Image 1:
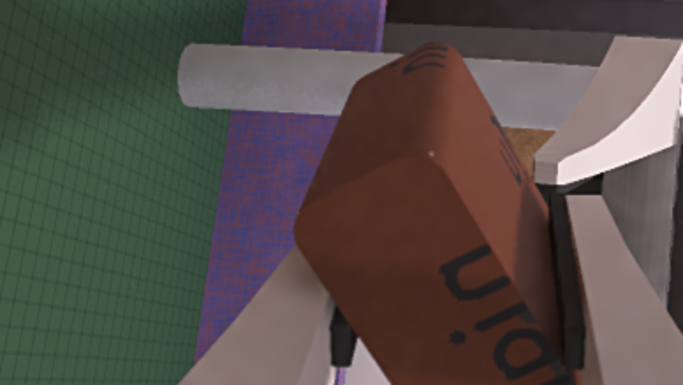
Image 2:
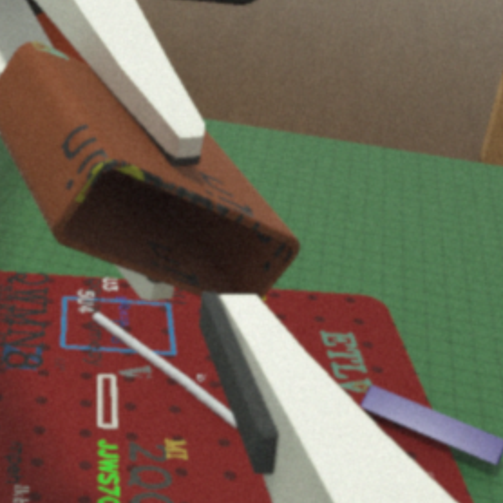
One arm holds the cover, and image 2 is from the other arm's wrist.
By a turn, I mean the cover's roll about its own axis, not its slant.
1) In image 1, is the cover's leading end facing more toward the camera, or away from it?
away

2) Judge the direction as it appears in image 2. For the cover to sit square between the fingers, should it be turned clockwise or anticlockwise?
anticlockwise

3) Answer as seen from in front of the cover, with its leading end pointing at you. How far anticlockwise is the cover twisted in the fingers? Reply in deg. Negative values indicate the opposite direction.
-29
